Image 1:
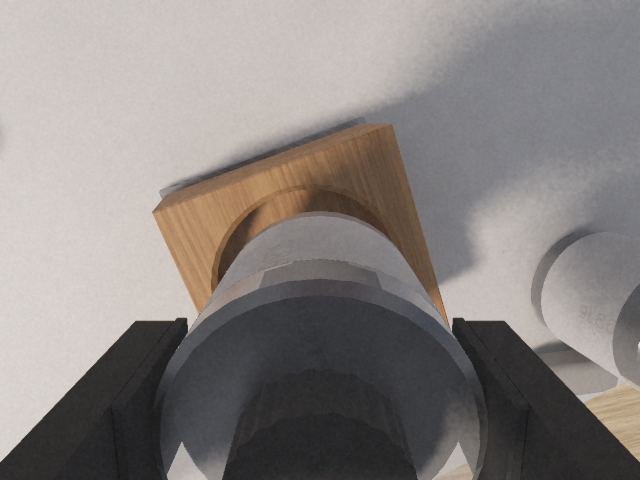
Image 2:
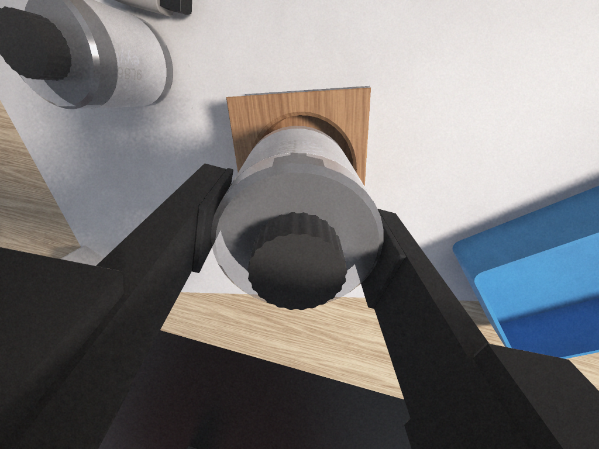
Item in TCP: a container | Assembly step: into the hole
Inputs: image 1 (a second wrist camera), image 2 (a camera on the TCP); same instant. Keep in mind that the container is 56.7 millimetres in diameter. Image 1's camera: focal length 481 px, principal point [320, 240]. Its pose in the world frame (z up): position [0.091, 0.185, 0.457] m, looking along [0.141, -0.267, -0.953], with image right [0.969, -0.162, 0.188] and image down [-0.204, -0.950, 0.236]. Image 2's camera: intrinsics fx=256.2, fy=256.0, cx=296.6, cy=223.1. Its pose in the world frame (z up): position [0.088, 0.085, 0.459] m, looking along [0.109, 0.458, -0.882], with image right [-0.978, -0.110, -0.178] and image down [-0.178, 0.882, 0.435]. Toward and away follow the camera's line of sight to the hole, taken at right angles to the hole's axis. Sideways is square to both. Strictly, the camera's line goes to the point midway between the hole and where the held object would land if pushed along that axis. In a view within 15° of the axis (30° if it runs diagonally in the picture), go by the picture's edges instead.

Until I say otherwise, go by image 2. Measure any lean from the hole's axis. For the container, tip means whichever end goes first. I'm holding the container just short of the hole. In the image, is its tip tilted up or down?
Up

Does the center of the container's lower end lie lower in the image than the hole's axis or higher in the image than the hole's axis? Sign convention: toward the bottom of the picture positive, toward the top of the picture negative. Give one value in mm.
+0.1

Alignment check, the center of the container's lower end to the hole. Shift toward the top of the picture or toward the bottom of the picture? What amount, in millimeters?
0.1 mm up

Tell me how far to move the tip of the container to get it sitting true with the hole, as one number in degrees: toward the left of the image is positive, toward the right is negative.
-10.2°

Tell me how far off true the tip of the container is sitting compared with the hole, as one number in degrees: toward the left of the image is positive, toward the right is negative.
10.2°
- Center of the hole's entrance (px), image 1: [311, 282]
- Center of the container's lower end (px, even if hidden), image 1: [320, 303]
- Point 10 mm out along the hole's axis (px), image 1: [317, 292]
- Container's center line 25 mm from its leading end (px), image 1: [320, 339]
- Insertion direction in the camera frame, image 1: [-0.19, -0.24, 0.95]
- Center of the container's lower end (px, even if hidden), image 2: [297, 179]
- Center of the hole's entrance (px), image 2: [301, 170]
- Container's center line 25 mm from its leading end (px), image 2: [297, 198]
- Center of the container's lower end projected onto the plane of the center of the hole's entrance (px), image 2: [302, 170]
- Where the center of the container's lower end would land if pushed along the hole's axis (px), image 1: [309, 282]

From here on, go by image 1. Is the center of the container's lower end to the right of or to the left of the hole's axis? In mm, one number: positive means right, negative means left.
-0.8

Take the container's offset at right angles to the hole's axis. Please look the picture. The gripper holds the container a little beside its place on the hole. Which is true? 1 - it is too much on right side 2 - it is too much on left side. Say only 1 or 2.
2
